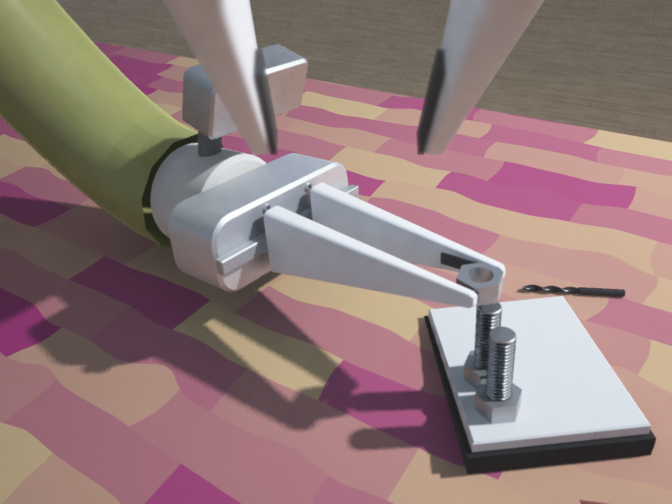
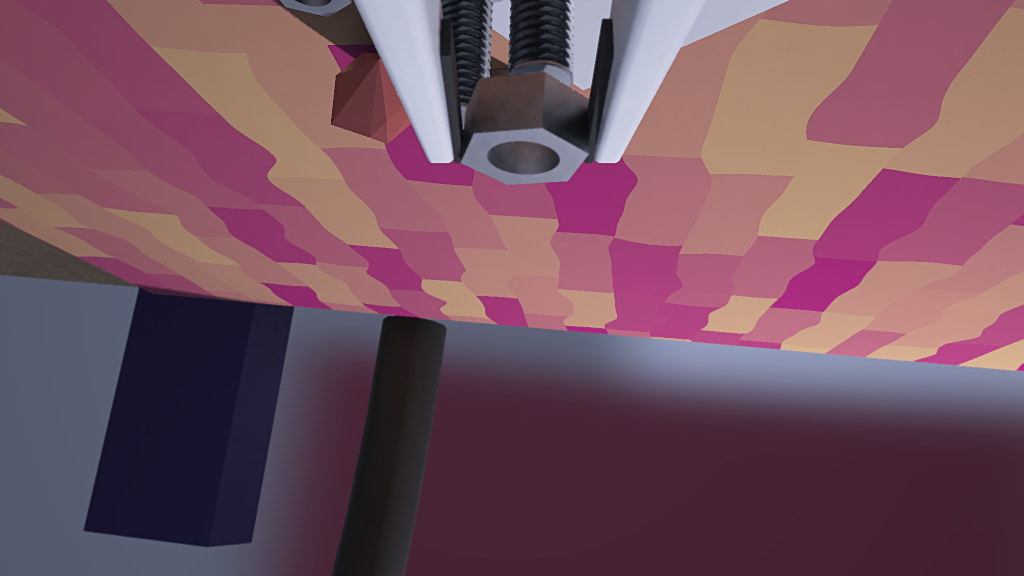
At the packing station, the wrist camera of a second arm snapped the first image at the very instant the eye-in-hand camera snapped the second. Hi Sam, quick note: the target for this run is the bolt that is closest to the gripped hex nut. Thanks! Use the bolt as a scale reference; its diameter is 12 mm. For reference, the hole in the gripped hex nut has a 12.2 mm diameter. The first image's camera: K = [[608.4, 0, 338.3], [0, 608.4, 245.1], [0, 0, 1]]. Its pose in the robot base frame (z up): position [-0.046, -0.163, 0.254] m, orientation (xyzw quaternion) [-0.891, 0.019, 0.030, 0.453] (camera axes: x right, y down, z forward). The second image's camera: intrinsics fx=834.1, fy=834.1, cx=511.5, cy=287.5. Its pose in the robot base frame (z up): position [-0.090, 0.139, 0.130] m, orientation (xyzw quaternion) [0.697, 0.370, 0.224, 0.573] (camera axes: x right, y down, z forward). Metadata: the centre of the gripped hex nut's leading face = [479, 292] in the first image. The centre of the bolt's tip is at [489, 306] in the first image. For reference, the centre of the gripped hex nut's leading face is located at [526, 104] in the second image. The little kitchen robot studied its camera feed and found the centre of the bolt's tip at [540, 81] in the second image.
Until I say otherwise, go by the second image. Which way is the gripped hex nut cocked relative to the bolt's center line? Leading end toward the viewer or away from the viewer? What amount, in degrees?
toward, 1°
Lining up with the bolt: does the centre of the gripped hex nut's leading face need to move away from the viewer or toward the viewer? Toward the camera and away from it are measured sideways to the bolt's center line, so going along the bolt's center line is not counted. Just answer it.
away
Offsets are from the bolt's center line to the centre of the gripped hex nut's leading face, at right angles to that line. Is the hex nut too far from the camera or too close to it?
Too close to the camera, by 4.3 mm.
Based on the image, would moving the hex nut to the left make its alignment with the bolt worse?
Yes
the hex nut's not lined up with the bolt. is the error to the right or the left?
to the left
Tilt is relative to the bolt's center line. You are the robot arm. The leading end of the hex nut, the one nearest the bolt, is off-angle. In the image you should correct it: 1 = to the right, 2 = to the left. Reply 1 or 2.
2
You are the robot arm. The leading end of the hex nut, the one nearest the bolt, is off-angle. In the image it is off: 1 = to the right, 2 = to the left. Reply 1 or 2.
1
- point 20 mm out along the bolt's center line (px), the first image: [491, 270]
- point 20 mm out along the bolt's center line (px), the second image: [538, 183]
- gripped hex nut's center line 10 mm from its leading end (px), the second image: [523, 157]
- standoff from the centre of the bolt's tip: 7.3 mm
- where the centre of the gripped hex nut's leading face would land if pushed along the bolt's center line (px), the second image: [528, 67]
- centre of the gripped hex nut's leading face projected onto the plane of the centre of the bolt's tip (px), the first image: [478, 305]
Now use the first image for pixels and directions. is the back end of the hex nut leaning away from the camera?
no
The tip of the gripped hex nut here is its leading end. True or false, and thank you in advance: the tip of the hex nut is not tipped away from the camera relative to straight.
False
